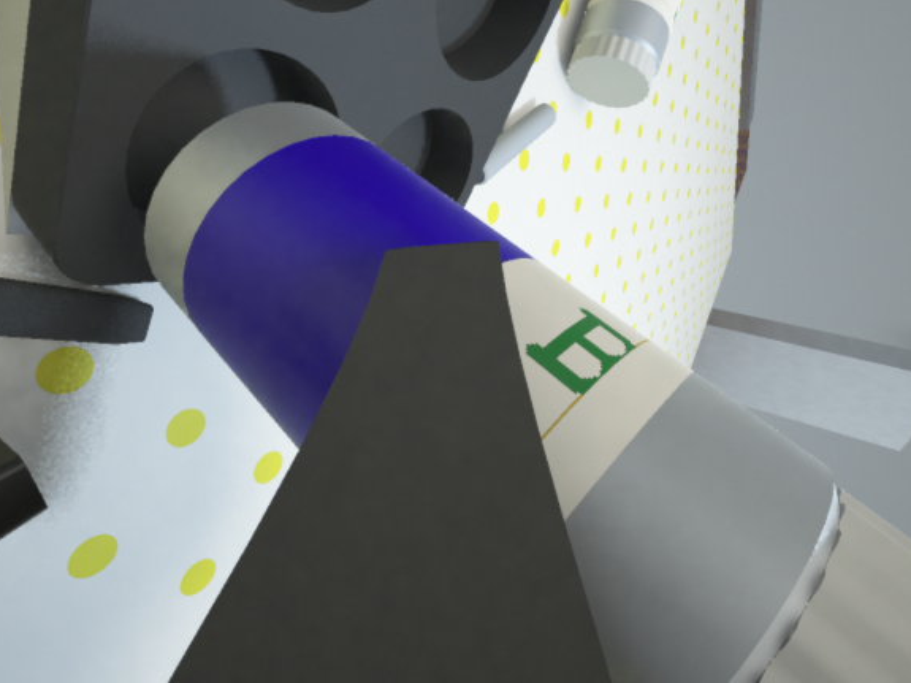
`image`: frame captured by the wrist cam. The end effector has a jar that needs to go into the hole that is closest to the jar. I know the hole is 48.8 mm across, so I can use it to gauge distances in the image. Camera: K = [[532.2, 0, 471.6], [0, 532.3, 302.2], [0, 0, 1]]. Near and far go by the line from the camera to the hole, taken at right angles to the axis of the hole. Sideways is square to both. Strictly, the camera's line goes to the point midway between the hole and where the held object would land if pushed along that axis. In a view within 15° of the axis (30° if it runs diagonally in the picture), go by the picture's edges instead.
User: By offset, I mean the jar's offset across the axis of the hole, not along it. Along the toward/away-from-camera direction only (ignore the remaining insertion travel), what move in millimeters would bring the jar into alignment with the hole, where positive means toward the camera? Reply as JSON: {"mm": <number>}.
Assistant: {"mm": -3}
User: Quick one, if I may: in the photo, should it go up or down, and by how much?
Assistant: Up, 5 mm
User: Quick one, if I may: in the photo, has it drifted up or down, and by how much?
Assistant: Down, 5 mm
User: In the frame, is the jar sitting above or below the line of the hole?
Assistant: Below
